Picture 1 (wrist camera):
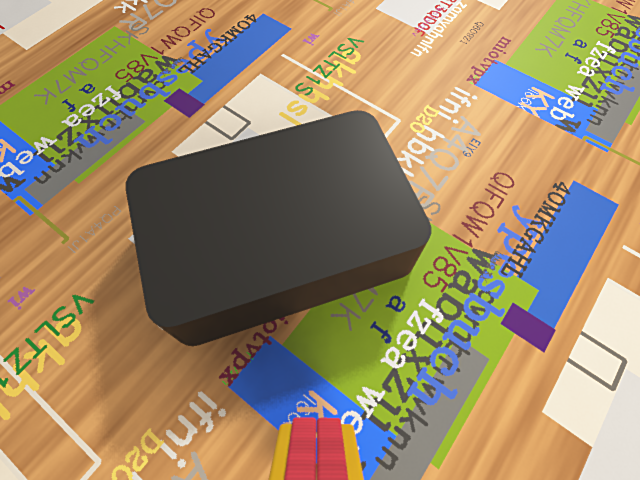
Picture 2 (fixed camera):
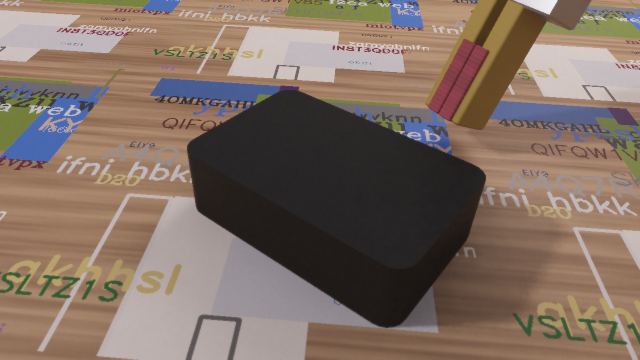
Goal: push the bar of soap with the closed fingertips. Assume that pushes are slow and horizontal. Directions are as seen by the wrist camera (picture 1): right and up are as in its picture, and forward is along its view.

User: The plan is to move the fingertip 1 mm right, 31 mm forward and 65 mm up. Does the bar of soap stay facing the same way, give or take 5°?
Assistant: No.

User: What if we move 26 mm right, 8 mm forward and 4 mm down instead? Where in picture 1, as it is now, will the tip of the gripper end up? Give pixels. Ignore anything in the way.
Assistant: (402, 457)

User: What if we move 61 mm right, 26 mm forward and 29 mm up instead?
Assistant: (496, 334)
